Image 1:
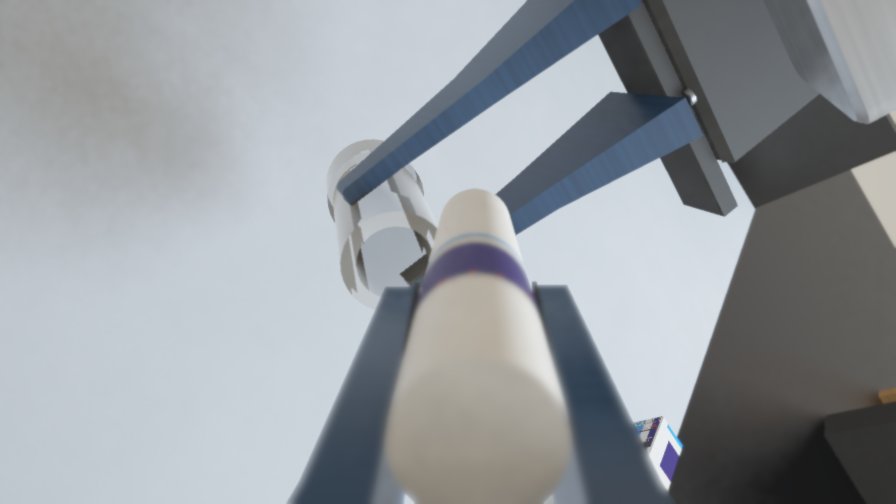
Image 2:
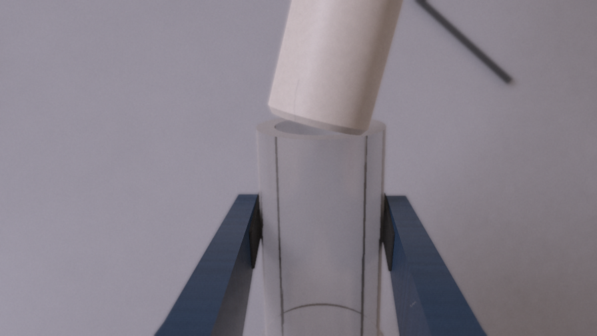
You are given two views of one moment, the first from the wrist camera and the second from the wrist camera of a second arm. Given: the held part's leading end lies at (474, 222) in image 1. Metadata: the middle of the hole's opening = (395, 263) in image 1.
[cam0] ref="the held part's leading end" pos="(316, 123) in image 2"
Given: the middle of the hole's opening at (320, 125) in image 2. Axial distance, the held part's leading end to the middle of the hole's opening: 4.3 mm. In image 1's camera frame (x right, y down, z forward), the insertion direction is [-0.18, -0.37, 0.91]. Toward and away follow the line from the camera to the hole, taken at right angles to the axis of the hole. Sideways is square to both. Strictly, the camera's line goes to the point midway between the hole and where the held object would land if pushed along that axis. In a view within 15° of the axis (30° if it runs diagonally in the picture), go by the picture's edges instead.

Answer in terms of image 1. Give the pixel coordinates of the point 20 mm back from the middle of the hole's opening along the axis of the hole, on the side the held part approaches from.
(406, 301)

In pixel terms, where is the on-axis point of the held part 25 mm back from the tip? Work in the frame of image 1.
(475, 247)

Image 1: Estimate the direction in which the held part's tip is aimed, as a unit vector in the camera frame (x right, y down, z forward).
[0.03, -0.22, 0.97]

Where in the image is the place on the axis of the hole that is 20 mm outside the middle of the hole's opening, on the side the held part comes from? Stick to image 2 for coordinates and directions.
(319, 15)

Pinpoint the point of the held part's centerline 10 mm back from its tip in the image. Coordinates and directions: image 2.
(333, 55)

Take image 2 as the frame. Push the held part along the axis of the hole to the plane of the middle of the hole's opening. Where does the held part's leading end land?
(316, 150)

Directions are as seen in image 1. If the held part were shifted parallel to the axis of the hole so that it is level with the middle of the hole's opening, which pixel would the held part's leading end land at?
(470, 216)

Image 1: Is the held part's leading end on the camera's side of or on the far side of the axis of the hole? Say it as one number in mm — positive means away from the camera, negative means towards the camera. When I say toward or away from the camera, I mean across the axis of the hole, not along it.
-2.9

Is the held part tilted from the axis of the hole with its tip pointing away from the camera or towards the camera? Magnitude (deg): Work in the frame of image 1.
13° away

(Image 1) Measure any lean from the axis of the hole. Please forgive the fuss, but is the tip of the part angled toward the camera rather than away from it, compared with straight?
No

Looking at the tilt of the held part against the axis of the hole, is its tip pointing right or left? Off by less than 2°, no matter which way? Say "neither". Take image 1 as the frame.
right

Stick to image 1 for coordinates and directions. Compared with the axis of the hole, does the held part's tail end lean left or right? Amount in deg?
8° left

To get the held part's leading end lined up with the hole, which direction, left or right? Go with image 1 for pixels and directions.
left

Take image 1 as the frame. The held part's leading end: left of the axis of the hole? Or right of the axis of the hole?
right

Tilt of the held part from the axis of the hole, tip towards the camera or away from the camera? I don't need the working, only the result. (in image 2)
towards

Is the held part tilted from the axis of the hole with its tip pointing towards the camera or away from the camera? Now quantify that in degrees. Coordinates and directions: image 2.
5° towards

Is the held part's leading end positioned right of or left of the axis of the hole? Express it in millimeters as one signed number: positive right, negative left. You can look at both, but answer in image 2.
-0.7

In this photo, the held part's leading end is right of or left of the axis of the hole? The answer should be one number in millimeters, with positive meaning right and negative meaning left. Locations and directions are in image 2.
-0.7
